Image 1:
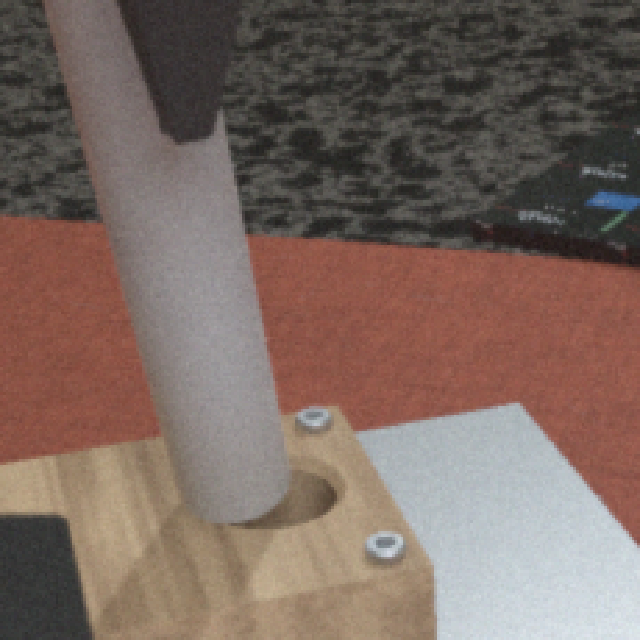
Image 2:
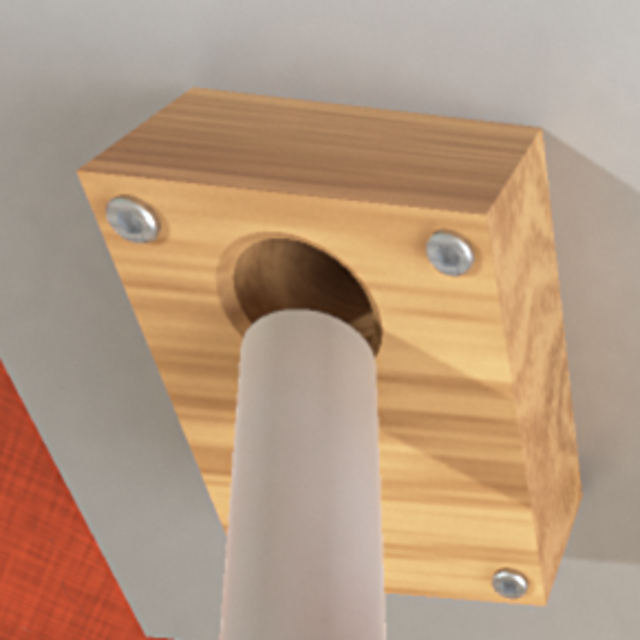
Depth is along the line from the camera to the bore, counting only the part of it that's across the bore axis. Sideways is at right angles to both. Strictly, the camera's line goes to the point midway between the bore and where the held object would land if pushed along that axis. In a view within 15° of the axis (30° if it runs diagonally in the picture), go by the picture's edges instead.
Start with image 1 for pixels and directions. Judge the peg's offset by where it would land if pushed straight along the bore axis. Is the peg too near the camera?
Yes
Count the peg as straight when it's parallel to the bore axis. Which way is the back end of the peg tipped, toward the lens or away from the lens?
Toward the lens
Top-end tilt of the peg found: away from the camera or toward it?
The top end is tilted 18° toward the camera.
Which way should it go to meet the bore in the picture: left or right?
Right
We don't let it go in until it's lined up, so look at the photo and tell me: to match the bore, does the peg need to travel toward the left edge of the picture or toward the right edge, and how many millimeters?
Toward the right edge, 5.8 mm
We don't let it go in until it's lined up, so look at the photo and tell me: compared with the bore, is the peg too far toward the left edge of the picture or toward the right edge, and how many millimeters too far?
Toward the left edge, 5.8 mm
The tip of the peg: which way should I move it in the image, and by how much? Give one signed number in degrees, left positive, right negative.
5°
